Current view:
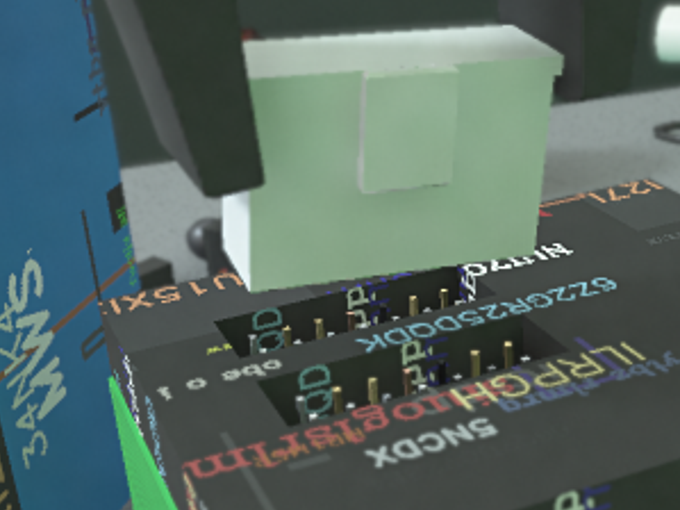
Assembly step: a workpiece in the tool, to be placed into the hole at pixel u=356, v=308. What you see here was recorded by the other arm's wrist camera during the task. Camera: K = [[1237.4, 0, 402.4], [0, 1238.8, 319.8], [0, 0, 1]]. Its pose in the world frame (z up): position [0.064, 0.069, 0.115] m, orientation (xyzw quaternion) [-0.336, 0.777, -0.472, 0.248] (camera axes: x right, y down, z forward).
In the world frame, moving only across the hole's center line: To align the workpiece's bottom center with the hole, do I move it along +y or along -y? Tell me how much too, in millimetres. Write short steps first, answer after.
Move right ≈ -3.3 mm, along [-0.61, -0.80, 0.00]
Move farther from the camera ≈ 9.8 mm, along [0.80, -0.61, 0.00]
y: -3.3 × -0.8 + 9.8 × -0.61 = -3.3 mm
So: 3.3 mm -y
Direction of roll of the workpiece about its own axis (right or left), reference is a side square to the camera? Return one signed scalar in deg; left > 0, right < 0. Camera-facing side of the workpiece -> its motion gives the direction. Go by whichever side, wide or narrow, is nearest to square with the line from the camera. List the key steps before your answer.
Across its bottom, its midline runs from (236, 271) to (512, 236)
Square to the camera, that would run from (232, 246) to (526, 259)
So it's rolled about 21° right
So: -21
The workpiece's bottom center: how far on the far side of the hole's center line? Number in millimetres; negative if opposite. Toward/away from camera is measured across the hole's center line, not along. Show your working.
Bottom at (379, 253), hole at (356, 308)
Gap along the axis ≈ 10.9 mm
Pushed straight in, it lands at (387, 341)
Its miss has a component of 36.0 px closer to the camera
Scale that way ≈ 3.69 px/mm
Offset = 36.0 / 3.69 = 9.8 mm
So: -9.8
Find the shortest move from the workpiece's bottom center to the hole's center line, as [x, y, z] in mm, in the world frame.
[9.8, -3.3, 0.0]
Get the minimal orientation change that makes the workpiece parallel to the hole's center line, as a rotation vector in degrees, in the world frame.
[-3, 7, 0]
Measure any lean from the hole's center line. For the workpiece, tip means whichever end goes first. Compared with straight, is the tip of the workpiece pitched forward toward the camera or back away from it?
The tip is pitched back away from the camera.
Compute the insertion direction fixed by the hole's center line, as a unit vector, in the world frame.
[0.00, 0.00, -1.00]
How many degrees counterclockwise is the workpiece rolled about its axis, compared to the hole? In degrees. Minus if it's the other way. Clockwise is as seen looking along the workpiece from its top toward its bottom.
-2
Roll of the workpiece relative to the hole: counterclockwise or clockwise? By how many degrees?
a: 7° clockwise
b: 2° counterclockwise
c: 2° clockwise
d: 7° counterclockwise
c
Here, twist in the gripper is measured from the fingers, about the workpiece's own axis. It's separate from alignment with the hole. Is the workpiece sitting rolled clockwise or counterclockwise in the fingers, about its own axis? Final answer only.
Clockwise
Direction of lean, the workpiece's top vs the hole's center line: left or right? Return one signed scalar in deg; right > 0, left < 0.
+6
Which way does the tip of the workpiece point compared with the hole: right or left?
Left
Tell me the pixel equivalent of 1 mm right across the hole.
8.3
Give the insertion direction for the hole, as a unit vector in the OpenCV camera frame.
[0.07, 0.90, 0.43]
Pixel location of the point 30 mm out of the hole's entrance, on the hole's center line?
(333, 62)
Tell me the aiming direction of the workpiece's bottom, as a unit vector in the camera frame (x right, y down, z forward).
[-0.05, 0.87, 0.49]
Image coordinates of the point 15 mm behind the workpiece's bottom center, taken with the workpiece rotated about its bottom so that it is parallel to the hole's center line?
(369, 121)
